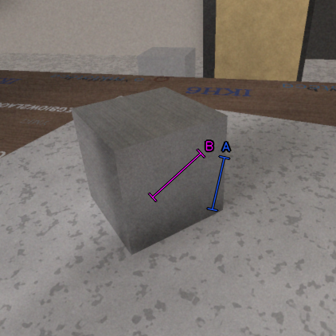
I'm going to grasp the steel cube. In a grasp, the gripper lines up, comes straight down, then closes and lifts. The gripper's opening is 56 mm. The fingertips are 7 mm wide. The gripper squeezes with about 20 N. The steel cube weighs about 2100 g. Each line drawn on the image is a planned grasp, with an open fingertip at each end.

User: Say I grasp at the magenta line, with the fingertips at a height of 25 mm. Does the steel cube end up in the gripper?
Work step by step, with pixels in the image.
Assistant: Open fingertips: (152, 197) and (200, 153)
Way in: a finger hits the steel cube at (150, 134).
Answer: No.
